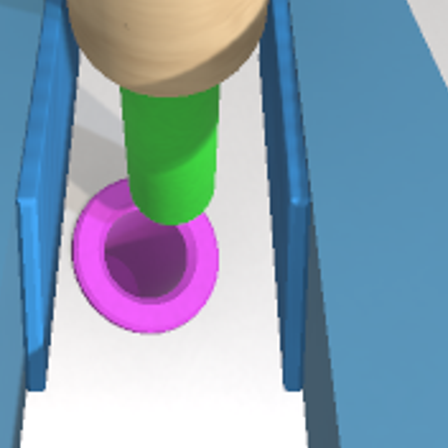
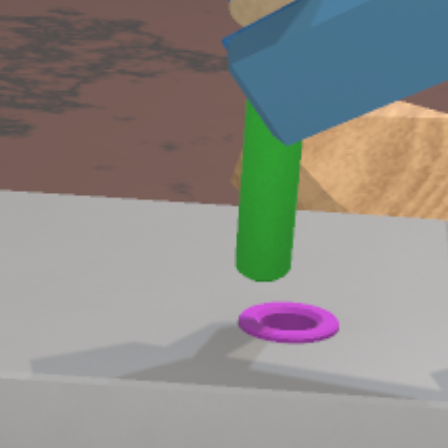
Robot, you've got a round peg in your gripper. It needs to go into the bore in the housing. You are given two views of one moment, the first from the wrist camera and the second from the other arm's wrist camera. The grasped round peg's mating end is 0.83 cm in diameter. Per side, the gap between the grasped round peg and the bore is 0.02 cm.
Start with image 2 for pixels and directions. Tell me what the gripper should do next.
Tilt the round peg's rear end 18 deg away from the camera, pivoting on its tip. Move the round peg 4.3 mm right. Then slide it straight in.
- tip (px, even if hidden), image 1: (172, 184)
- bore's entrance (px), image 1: (148, 251)
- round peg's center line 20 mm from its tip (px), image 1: (170, 111)
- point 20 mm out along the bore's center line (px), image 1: (214, 191)
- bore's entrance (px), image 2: (289, 318)
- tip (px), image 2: (262, 268)
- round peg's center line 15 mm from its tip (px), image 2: (269, 184)
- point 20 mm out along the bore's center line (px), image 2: (296, 188)
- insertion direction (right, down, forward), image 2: [-0.06, 0.96, 0.28]
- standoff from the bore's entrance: 7.7 mm
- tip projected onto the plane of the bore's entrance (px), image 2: (260, 317)
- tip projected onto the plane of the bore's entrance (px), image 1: (148, 207)

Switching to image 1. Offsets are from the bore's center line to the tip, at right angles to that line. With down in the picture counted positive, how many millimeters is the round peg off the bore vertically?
-4.3 mm

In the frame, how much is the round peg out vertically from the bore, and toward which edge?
4.3 mm, toward the top edge
